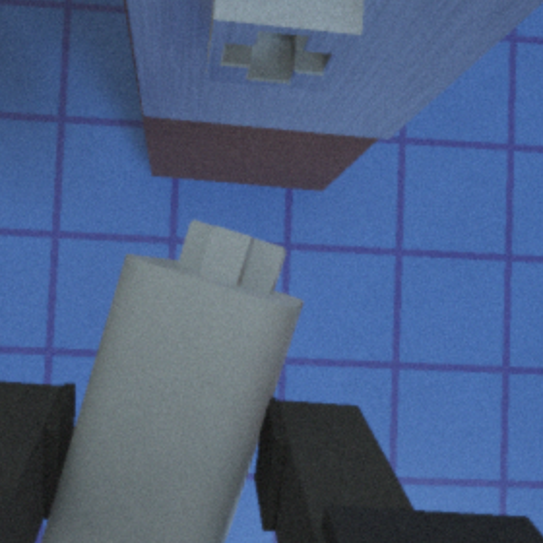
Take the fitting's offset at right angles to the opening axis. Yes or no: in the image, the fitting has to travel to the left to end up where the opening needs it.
No

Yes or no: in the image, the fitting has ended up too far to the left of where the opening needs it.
Yes

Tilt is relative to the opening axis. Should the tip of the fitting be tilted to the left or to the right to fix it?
The tip should be tilted to the left.

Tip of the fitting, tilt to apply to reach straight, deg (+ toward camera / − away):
-7.3°

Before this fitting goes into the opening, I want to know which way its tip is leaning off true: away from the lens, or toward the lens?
Toward the lens

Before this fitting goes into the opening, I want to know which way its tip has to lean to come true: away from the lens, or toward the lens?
Away from the lens
